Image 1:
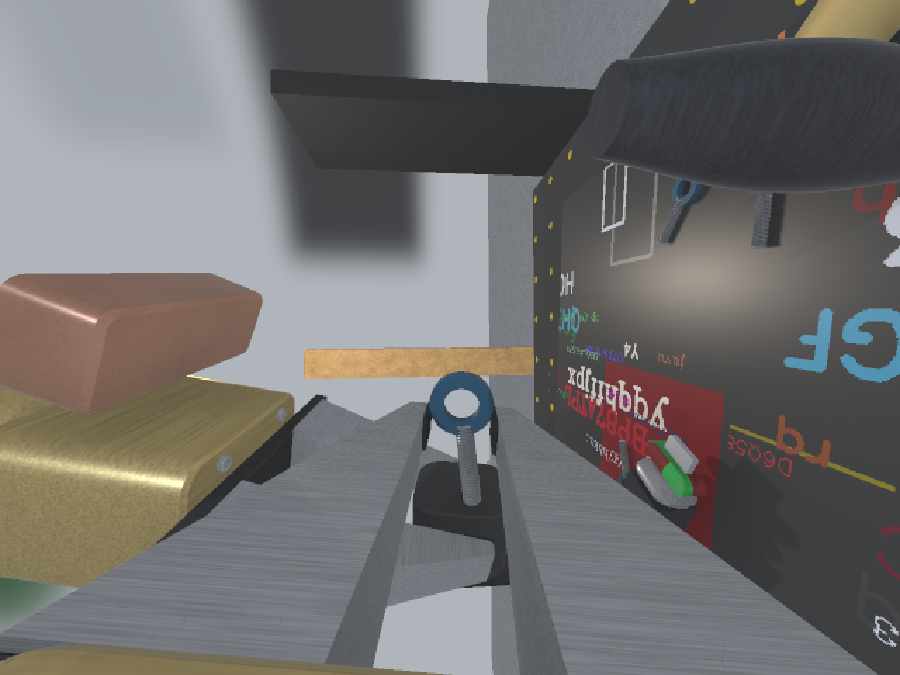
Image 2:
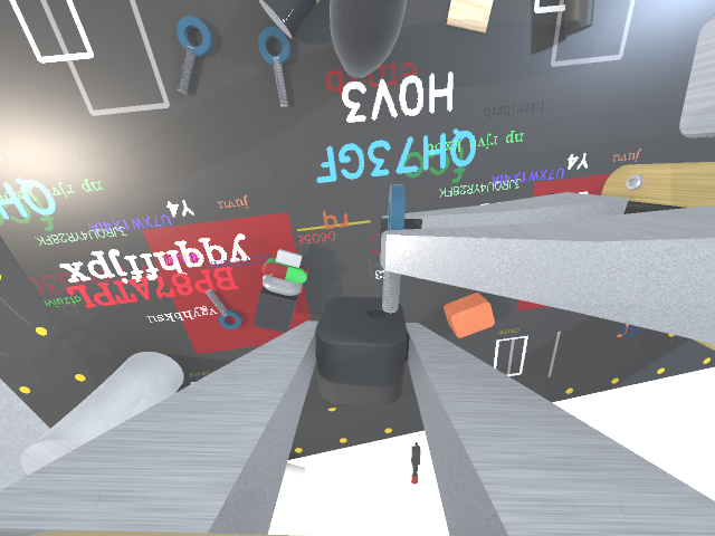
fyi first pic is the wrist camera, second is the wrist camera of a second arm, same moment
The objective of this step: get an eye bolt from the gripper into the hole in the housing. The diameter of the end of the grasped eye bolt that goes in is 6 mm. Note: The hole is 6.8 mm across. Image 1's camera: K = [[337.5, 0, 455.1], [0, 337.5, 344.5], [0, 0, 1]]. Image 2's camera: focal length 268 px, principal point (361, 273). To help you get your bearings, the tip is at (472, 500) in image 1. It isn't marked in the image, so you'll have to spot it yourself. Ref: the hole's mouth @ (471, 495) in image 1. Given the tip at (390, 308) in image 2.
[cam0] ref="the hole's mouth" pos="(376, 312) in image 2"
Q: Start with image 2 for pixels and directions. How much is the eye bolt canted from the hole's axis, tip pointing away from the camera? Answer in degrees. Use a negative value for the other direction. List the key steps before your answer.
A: Tip at (390, 308)
30 mm back along its center line: (394, 231)
If it were straight, that would be at (394, 227)
The difference has a component of 2.8 px towards the camera
At about 0.6 px/mm, that's 2.8 / 0.6 = 4.7 mm
Its tail end leans asin(4.7 / 30) = 9° that way, so its tip points away from the camera
Answer: 9

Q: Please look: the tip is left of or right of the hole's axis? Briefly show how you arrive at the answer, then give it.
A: Tip at (390, 308), hole at (376, 312)
Gap along the axis ≈ 1.7 mm
Pushed straight in, it lands at (389, 312)
Its miss has a component of 12.9 px right
Scale that way ≈ 2.71 px/mm
Offset = 12.9 / 2.71 = 4.8 mm
Answer: right
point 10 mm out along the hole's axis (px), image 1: (473, 469)
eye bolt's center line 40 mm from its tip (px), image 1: (459, 385)
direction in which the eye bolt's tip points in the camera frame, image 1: [0.11, 0.97, 0.21]
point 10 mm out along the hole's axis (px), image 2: (377, 287)
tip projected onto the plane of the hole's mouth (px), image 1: (471, 504)
